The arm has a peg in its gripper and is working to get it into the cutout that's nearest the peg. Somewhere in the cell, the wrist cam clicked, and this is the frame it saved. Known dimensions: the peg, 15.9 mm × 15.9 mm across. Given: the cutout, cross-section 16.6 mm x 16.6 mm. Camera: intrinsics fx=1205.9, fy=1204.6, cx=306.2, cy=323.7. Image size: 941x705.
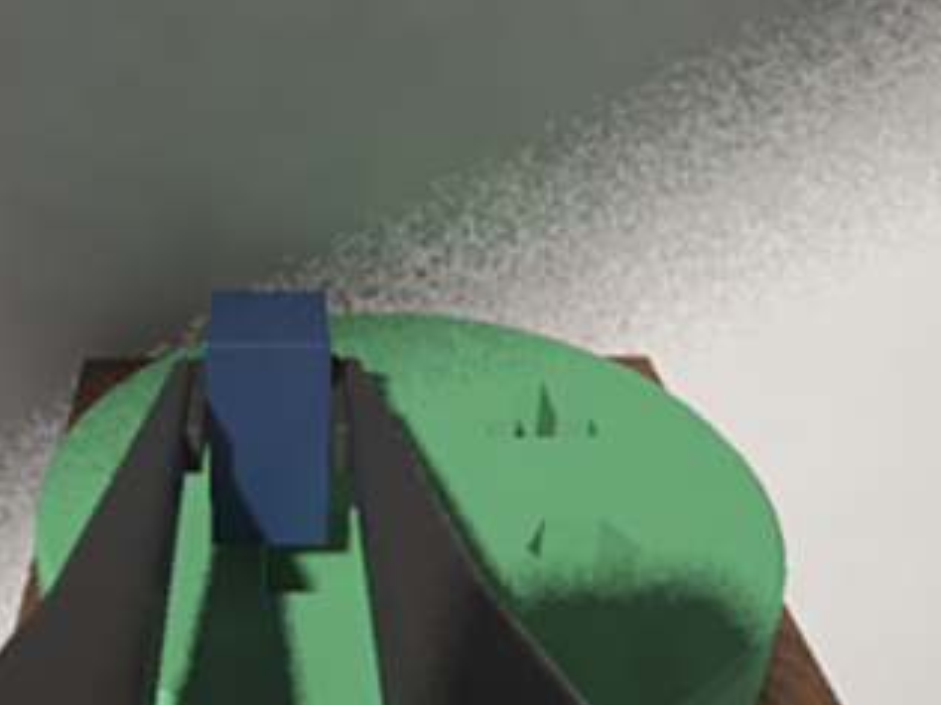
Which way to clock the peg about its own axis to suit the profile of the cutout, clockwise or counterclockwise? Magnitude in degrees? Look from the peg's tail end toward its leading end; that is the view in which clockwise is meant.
0°
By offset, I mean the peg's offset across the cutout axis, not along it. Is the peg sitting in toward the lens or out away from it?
out
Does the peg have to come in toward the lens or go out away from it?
in
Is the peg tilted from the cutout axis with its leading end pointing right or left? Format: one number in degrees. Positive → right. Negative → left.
0
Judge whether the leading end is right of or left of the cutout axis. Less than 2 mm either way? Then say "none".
Left
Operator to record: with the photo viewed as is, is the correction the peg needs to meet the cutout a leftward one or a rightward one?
Rightward
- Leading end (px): (268, 511)
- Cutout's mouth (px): (323, 550)
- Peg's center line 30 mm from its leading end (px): (267, 327)
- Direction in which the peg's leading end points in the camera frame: [-0.01, 0.88, 0.47]
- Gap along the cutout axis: 3.7 mm
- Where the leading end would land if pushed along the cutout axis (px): (268, 531)
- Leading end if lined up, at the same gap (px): (324, 530)
